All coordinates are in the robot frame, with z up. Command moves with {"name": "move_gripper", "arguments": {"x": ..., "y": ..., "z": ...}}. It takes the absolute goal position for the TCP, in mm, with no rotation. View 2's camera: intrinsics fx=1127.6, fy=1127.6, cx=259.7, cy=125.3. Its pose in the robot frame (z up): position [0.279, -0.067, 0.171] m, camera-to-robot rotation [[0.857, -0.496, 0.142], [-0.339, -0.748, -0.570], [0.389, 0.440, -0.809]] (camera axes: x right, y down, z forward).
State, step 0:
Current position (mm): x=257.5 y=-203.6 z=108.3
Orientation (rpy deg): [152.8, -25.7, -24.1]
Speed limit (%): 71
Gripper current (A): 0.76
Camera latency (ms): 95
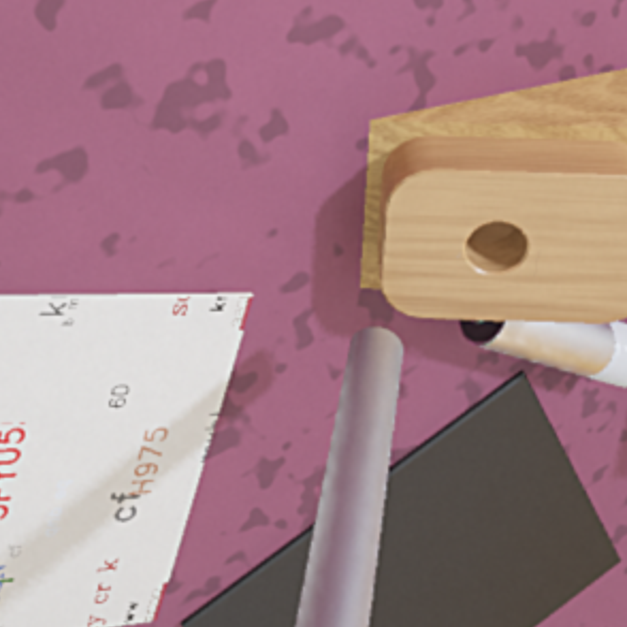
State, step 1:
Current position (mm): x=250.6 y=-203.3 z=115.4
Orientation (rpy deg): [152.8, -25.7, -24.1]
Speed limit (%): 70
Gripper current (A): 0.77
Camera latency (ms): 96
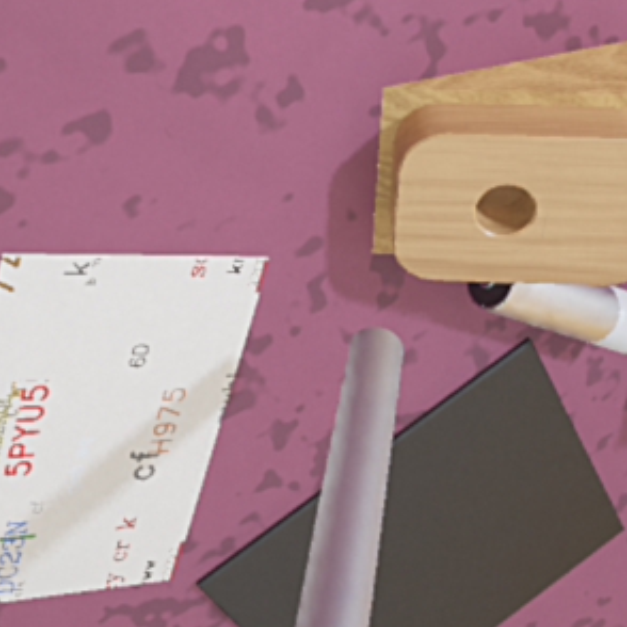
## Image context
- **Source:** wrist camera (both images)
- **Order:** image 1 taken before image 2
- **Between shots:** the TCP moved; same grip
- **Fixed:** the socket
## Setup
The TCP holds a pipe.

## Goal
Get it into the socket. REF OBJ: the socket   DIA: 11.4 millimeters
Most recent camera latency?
96 ms
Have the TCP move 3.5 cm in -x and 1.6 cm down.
{"name": "move_gripper", "arguments": {"x": 215.6, "y": -203.3, "z": 99.4}}
